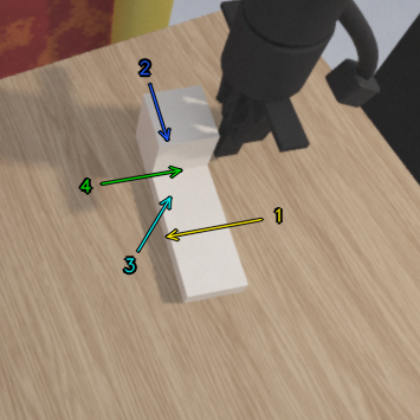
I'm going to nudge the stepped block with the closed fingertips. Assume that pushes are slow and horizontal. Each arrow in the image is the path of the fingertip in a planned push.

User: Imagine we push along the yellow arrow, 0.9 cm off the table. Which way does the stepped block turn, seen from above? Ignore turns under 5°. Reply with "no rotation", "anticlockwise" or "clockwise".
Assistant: clockwise
